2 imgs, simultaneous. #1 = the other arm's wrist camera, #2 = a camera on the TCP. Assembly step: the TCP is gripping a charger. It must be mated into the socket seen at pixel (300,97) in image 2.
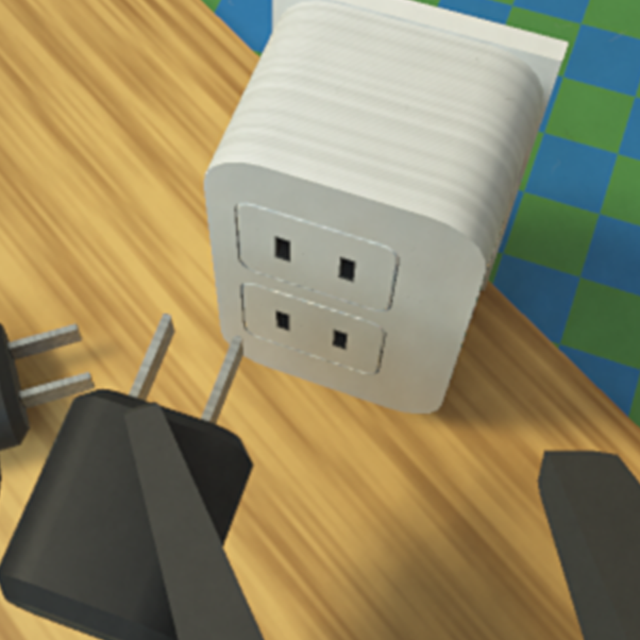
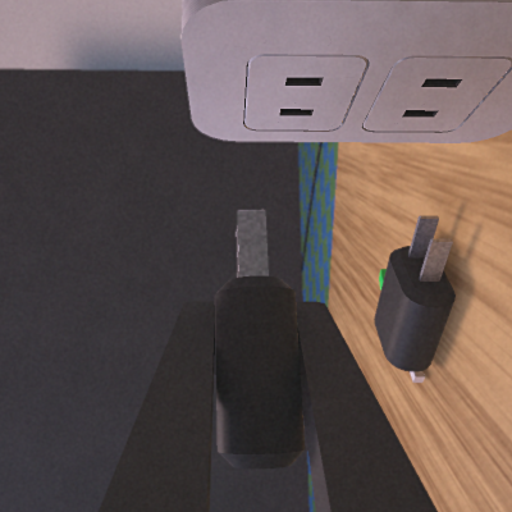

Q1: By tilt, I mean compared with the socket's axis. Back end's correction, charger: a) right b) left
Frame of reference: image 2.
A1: b
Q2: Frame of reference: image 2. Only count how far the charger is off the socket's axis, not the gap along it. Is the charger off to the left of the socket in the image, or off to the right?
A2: It's off to the left.
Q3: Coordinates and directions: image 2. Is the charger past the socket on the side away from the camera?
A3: Yes
